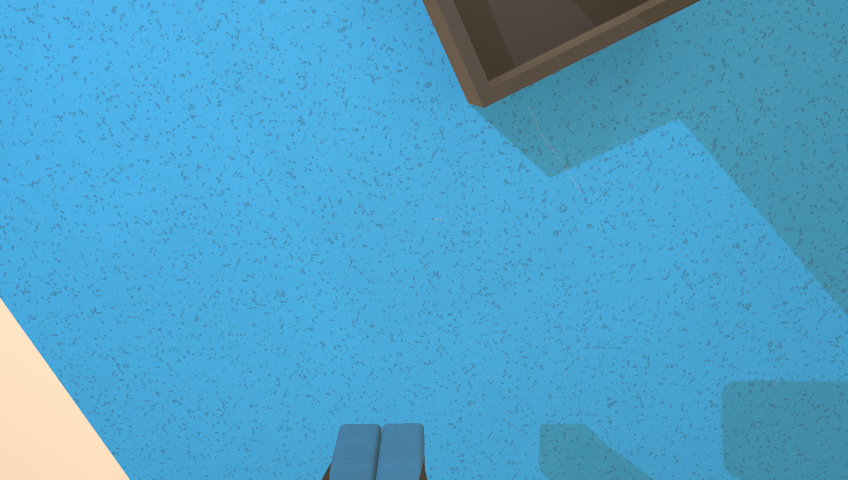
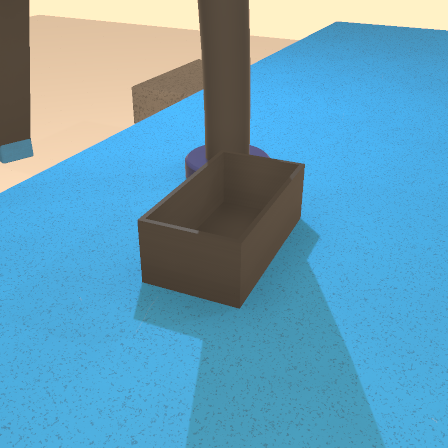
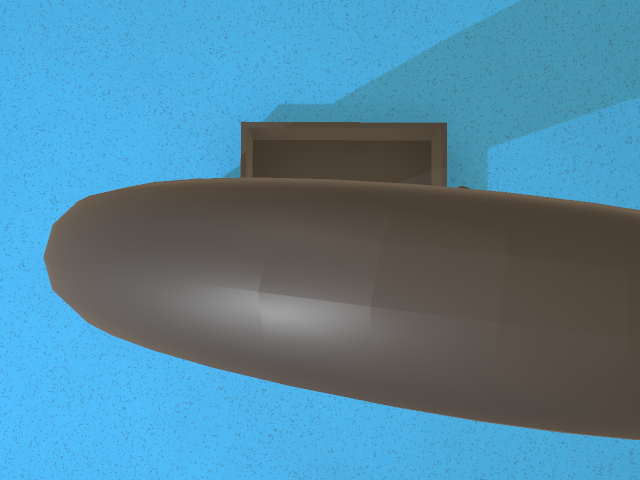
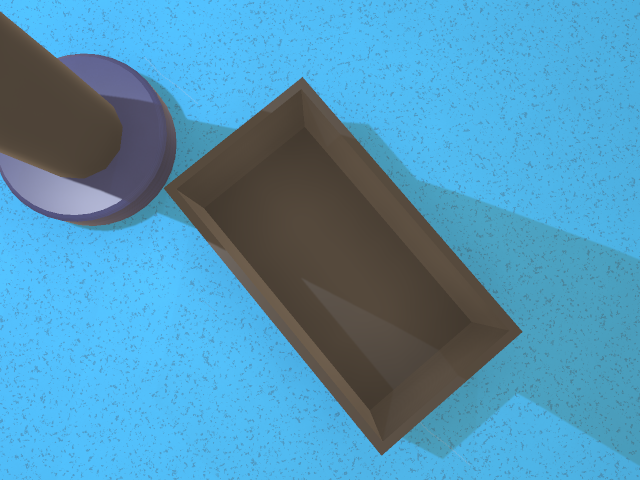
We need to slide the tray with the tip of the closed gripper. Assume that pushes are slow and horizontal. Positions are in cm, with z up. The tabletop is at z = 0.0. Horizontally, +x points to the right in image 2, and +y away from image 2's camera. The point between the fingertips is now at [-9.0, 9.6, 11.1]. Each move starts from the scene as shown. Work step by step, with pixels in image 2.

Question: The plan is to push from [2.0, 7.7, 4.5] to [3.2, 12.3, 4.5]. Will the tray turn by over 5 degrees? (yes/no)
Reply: Center of mass: [229, 225]
Path: [193, 264] to [213, 229]
The line of the push goes through the center of mass.
That leaves almost no lever to turn it.
Answer: no

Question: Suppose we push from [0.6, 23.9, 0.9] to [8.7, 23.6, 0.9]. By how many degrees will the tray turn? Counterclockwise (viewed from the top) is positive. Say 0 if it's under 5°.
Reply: Center of mass: [229, 225]
Path: [188, 201] to [275, 203]
Looking along the push, its line passes 6.5 cm left of the center of mass.
Pushing on the left turns it clockwise.
Answer: -38

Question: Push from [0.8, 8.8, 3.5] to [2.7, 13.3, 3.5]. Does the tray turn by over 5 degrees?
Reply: Center of mass: [229, 225]
Path: [176, 268] to [207, 234]
Looking along the push, its line passes 0.1 cm right of the center of mass.
That leaves almost no lever to turn it.
Answer: No.

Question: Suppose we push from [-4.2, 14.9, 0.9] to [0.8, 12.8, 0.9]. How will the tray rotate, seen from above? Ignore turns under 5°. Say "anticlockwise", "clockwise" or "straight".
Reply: Center of mass: [229, 225]
Path: [120, 252] to [181, 268]
Looking along the push, its line passes 5.6 cm right of the center of mass.
Pushing on the right turns it counterclockwise.
Answer: anticlockwise

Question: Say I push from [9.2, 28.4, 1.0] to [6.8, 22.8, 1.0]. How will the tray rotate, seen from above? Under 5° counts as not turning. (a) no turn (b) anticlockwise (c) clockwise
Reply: Center of mass: [229, 225]
Path: [276, 180] to [255, 206]
The line of the push goes through the center of mass.
That leaves almost no lever to turn it.
Answer: a
